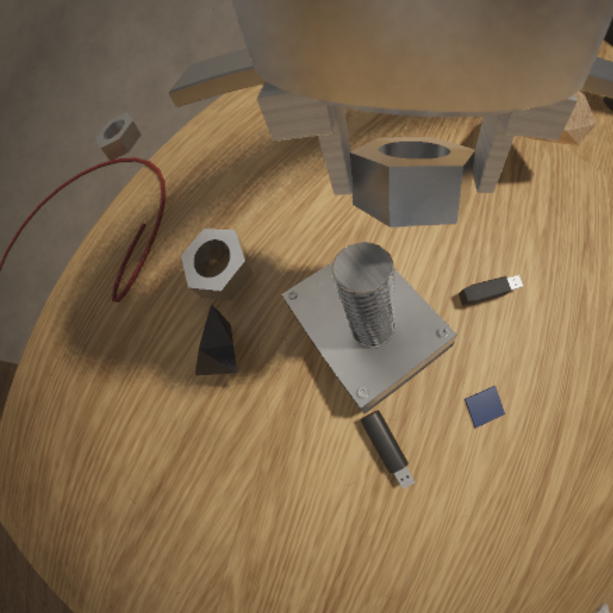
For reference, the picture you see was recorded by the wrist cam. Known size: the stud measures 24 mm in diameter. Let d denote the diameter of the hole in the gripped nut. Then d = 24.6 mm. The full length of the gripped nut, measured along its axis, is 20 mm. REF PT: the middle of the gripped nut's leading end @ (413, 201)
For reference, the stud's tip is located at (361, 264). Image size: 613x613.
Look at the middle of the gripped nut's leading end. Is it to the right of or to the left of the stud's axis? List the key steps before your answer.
Leading end at (413, 201), stud at (361, 264)
Gap along the axis ≈ 14.4 mm
Pushed straight on, it lands at (411, 227)
Its miss has a component of 51.6 px to the right
Scale that way ≈ 2.58 px/mm
Offset = 51.6 / 2.58 = 20.0 mm
=> Right
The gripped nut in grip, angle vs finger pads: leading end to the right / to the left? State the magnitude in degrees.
1° left
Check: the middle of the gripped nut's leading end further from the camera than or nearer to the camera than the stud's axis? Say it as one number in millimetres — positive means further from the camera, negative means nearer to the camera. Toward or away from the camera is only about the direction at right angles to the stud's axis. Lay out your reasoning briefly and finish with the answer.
Leading end at (413, 201), stud at (361, 264)
Gap along the axis ≈ 14.4 mm
Pushed straight on, it lands at (411, 227)
Its miss has a component of 35.0 px further from the camera
Scale that way ≈ 2.0 px/mm
Offset = 35.0 / 2.0 = 17.5 mm
=> 17.5
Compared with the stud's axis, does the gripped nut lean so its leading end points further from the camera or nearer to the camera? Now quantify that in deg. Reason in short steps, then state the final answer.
Leading end at (413, 201)
20 mm back along its center line: (414, 150)
If it were straight, that would be at (414, 158)
The difference has a component of 11.0 px further from the camera
At about 1.68 px/mm, that's 11.0 / 1.68 = 6.5 mm
Its rear end leans asin(6.5 / 20) = 19° that way, so its leading end points nearer to the camera
=> 19° nearer
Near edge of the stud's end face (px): (361, 289)
